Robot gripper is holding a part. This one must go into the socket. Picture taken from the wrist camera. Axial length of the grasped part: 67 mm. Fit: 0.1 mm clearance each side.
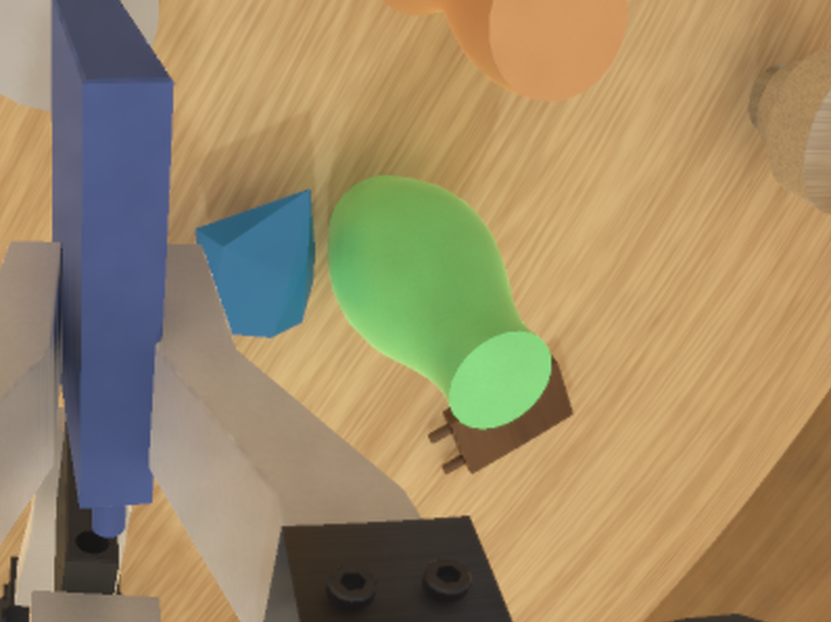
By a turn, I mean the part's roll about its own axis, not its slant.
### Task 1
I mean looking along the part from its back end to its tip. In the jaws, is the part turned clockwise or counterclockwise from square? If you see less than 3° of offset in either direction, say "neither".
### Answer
counterclockwise
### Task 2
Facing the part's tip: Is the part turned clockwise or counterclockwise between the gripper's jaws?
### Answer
clockwise
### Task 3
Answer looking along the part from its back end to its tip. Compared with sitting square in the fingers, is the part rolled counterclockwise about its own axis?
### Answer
yes
